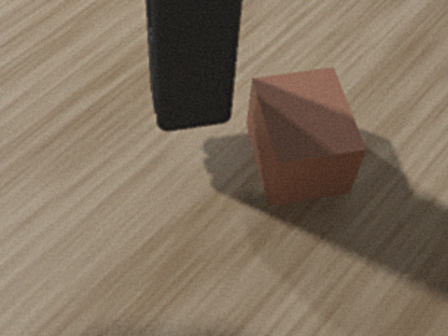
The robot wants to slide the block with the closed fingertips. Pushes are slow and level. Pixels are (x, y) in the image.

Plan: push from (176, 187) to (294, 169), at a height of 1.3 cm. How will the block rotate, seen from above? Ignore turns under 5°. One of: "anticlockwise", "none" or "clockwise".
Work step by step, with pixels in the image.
In the image, it goes mostly right.
The center of mass is at (301, 136). Projected to the push's height, it's at (302, 130).
The push's line passes below the center of mass.
Pushing right, below the center of mass, turns it counterclockwise.
Answer: anticlockwise
